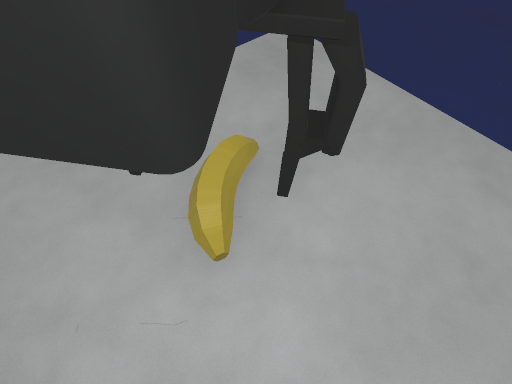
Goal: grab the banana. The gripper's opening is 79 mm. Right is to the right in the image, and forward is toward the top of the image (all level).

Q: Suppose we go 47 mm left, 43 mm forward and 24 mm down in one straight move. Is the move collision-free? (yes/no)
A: no
